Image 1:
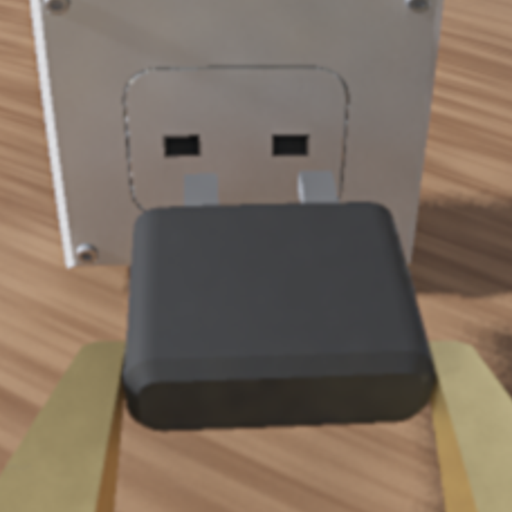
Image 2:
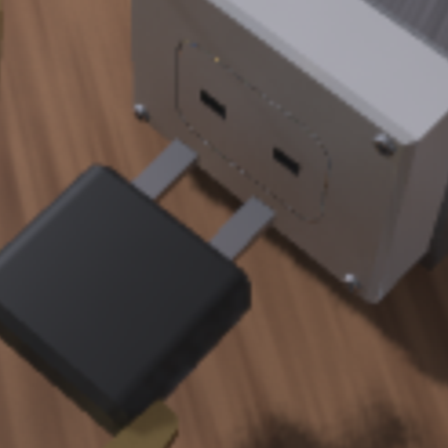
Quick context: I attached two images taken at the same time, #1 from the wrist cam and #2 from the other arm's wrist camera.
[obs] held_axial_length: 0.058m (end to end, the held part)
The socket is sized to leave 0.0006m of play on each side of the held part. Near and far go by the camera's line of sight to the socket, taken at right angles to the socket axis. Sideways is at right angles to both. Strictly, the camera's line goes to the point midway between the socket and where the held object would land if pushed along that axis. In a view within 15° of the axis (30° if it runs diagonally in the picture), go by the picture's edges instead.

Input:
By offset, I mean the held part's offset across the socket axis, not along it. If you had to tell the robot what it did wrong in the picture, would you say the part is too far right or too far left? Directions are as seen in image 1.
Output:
I'd say it's too far right.
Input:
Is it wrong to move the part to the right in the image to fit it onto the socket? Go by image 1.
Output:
Yes
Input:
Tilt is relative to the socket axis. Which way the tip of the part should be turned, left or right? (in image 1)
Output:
It should be turned to the right.
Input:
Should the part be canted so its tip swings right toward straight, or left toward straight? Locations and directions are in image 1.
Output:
Right
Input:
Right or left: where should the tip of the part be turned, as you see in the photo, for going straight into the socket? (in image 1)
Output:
right
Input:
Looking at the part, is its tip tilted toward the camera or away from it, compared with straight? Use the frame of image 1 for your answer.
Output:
toward
